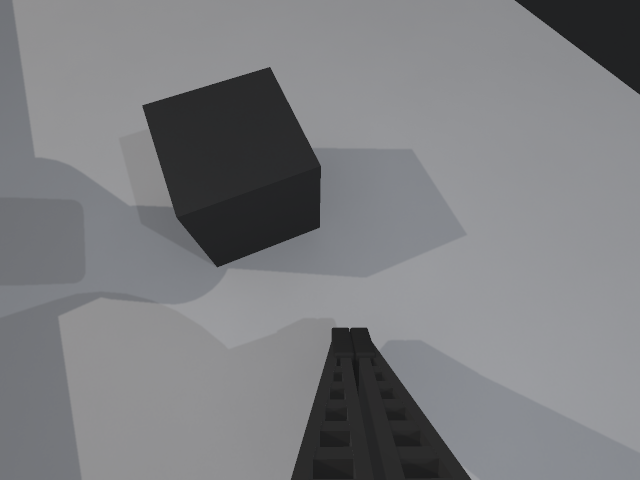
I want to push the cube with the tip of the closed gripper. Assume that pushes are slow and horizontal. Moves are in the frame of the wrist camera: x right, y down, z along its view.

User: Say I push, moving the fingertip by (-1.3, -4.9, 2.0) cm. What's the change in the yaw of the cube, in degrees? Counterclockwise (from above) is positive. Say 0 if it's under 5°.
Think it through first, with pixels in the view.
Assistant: The push goes from (349, 354) to (307, 202).
In the view, it goes mostly up.
The center of mass is at (241, 174). Projected to the push's height, it's at (247, 190).
The push's line passes right of the center of mass.
Pushing up, right of the center of mass, turns it counterclockwise.
Answer: 23
